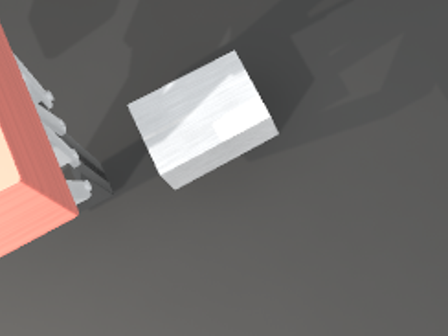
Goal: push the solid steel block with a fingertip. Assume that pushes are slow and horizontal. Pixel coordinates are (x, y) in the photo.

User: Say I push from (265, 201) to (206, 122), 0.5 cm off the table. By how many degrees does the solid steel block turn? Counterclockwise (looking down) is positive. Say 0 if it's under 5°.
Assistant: 0
